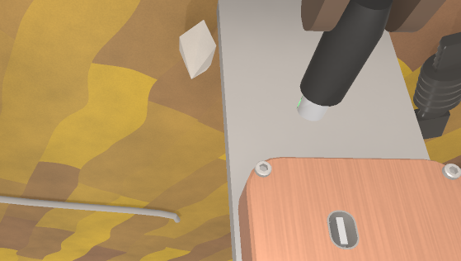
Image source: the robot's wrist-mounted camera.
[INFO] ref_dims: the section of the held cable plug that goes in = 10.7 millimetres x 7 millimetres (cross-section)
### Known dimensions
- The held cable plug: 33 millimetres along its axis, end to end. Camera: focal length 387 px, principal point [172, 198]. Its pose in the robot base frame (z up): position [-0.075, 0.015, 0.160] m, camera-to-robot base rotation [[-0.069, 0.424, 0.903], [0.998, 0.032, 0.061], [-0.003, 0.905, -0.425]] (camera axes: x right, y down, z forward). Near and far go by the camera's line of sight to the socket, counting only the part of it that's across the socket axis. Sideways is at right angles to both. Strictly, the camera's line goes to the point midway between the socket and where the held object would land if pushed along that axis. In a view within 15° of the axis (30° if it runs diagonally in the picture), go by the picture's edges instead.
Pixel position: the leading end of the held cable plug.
[312, 106]

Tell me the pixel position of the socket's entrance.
[342, 229]

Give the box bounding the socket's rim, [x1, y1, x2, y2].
[328, 211, 357, 247]

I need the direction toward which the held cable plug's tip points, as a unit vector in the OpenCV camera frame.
[-0.04, 0.46, 0.89]

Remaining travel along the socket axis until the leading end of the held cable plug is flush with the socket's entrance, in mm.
24.5 mm

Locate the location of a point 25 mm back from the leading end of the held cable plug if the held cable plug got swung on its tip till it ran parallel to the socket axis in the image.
[354, 28]

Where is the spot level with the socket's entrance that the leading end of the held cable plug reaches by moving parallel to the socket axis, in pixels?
[286, 154]

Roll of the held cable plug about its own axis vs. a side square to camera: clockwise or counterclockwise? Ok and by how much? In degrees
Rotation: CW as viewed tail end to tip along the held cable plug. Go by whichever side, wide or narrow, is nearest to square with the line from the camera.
Counterclockwise, 3°

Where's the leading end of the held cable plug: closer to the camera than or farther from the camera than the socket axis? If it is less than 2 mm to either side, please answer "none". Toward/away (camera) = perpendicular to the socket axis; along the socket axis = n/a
Farther

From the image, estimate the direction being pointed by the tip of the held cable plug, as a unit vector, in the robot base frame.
[1.00, 0.03, 0.04]

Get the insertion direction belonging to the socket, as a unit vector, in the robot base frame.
[1.00, 0.05, 0.00]

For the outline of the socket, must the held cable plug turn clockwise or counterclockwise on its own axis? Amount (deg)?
Counterclockwise, 27°

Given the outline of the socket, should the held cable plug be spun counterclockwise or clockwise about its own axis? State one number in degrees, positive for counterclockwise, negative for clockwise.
+27

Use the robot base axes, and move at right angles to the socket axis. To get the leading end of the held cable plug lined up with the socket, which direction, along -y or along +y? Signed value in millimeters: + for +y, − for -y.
+13.8

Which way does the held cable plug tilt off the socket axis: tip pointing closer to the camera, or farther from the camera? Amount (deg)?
Closer, 2°

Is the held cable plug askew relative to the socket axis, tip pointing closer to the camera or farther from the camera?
Closer

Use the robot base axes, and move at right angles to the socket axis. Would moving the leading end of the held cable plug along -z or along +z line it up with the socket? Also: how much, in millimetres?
+z, 25.5 mm

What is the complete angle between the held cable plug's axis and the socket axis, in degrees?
2°
